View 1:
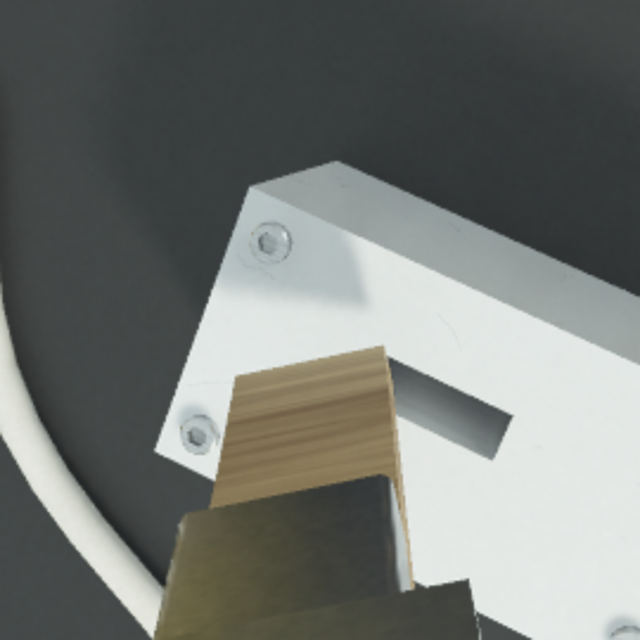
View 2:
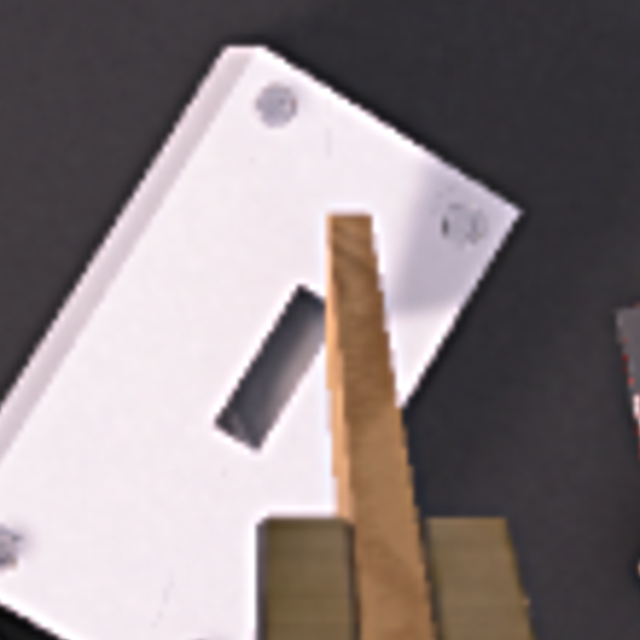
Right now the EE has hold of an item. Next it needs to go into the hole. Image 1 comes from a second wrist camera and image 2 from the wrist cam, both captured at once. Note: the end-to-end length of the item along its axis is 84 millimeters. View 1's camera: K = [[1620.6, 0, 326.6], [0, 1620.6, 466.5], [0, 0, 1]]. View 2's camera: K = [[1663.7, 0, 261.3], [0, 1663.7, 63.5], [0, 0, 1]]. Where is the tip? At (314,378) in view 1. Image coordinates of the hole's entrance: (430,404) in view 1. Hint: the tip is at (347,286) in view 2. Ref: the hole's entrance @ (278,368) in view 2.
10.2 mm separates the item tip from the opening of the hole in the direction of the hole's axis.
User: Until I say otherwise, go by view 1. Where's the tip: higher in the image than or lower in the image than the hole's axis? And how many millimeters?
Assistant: 4.7 mm higher
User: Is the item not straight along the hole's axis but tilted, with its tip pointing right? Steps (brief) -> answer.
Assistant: Tip at (314,378)
30 mm back along its center line: (310,462)
If it were straight, that would be at (227,436)
The difference has a component of 78.5 px right
At about 8.62 px/mm, that's 78.5 / 8.62 = 9.1 mm
Its tail end leans asin(9.1 / 30) = 18° that way, so its tip points left
=> No
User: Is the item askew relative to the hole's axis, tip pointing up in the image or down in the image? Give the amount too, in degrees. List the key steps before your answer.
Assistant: Tip at (314,378)
30 mm back along its center line: (310,462)
If it were straight, that would be at (227,436)
The difference has a component of 21.8 px down in the image
At about 8.81 px/mm, that's 21.8 / 8.81 = 2.5 mm
Its tail end leans asin(2.5 / 30) = 5° that way, so its tip points up in the image
=> 5 degrees up
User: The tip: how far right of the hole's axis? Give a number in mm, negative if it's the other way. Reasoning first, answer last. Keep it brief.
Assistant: Tip at (314,378), hole at (430,404)
Gap along the axis ≈ 10.2 mm
Pushed straight in, it lands at (338,362)
Its miss has a component of 93.2 px left
Scale that way ≈ 7.33 px/mm
Offset = 93.2 / 7.33 = 12.7 mm
=> -12.7
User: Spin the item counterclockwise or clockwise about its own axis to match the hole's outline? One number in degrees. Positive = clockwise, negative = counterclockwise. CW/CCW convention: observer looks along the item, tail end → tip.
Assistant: 33
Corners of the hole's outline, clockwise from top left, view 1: (369,347), (513,415), (493,461), (350,393)
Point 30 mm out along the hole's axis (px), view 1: (364,463)
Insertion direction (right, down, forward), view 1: [0.31, -0.26, 0.91]
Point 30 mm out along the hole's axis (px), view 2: (318,419)
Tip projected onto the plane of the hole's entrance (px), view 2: (332,275)
